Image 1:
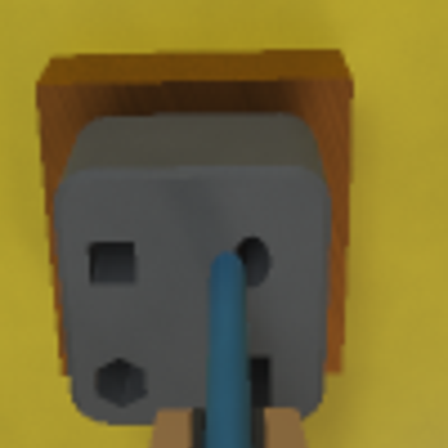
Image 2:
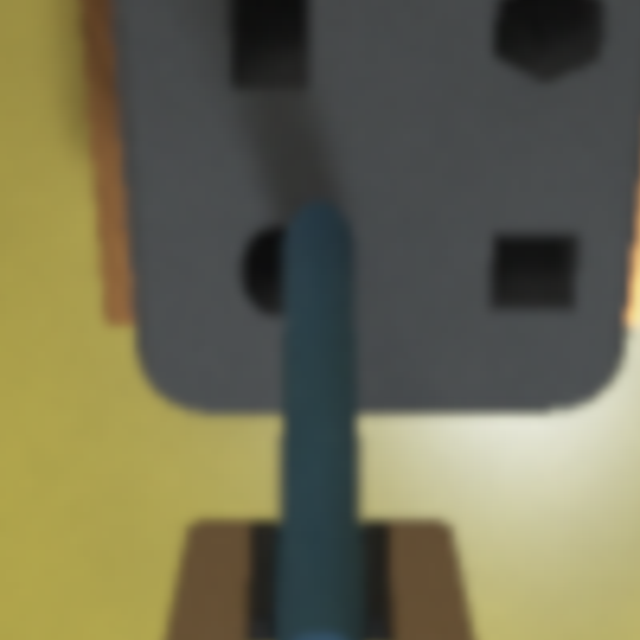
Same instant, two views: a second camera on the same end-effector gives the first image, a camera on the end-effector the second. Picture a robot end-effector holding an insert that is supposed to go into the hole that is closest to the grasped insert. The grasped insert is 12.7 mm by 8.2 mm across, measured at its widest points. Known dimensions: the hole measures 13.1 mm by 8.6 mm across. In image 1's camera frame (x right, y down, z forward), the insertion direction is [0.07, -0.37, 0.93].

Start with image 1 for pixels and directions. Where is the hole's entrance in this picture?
[251, 262]

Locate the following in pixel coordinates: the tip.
[227, 277]

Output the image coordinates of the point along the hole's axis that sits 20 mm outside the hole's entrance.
[253, 305]

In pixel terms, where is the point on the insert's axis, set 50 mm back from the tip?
[228, 400]

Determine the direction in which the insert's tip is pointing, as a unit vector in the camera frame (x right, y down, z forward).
[0.07, -0.37, 0.93]

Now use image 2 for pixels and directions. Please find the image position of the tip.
[320, 247]

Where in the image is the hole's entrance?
[275, 272]

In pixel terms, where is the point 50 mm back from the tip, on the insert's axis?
[320, 500]

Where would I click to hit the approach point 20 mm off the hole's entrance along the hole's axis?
[271, 362]

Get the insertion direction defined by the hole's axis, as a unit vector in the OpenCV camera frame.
[0.00, -0.64, 0.77]

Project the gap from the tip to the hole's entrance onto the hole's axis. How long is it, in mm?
0.2 mm

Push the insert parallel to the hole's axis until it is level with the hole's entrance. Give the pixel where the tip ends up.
[320, 246]

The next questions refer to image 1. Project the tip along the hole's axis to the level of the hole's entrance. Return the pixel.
[227, 276]

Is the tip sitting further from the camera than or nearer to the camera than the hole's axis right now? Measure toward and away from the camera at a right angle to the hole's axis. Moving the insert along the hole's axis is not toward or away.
Further

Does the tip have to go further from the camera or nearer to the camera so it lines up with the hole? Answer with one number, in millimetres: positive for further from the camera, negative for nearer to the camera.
-3.4

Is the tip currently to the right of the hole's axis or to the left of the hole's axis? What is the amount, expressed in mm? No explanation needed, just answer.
Left, 5.6 mm

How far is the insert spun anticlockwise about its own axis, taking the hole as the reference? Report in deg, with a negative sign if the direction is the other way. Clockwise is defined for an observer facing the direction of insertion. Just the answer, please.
0

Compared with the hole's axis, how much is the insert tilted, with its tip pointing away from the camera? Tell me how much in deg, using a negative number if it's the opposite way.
0

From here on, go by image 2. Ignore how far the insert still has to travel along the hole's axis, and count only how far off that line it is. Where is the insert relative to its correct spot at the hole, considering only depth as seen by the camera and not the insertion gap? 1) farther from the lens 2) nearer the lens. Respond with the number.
2
